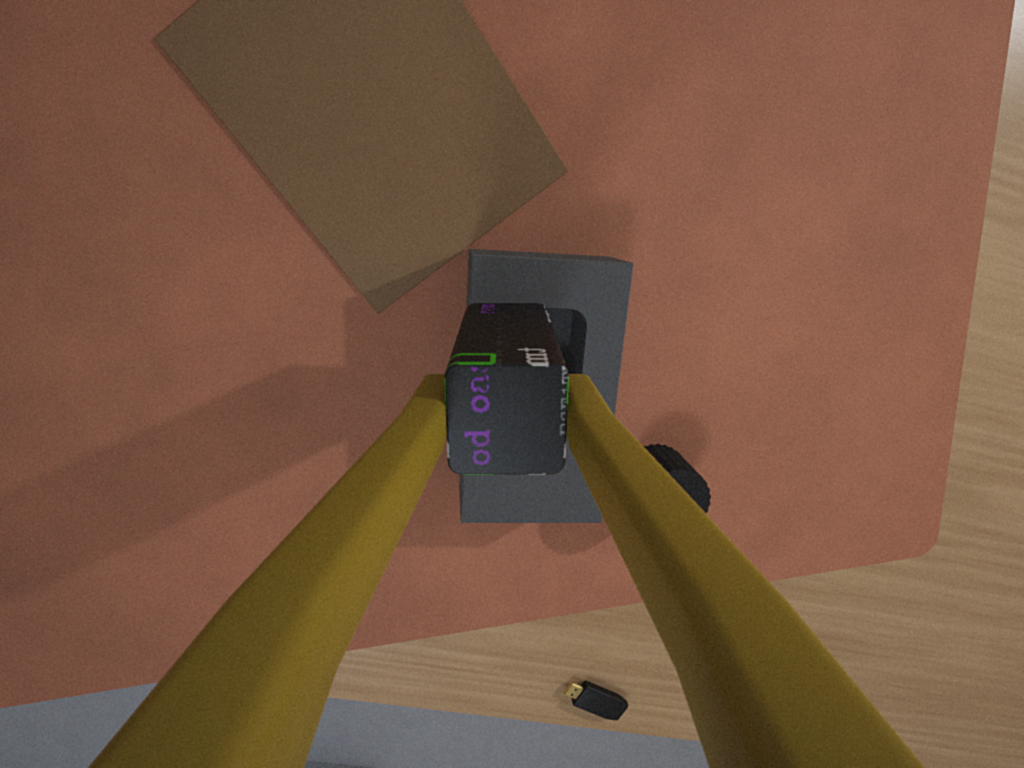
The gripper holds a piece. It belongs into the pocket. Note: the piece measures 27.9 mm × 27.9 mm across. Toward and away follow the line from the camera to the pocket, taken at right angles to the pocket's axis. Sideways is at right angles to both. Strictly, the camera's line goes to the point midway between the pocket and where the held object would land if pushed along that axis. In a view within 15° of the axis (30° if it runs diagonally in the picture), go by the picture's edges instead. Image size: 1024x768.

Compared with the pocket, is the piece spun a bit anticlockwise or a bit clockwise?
anticlockwise
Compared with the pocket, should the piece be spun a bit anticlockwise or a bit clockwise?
clockwise
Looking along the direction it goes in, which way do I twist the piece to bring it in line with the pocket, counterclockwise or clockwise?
Twist it 4° clockwise.
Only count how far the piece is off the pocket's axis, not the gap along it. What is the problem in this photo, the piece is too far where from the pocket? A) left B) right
A
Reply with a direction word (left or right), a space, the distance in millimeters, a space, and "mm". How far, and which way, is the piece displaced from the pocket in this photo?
left 8 mm
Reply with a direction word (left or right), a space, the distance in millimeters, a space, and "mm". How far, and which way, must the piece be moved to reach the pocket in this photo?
right 8 mm
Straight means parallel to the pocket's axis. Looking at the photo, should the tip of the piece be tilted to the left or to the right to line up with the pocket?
To the left.
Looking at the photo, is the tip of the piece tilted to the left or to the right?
To the right.
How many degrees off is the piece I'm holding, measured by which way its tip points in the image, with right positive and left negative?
6°
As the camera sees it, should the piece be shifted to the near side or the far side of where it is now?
the far side
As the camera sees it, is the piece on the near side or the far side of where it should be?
the near side
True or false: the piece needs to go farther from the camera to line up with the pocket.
True
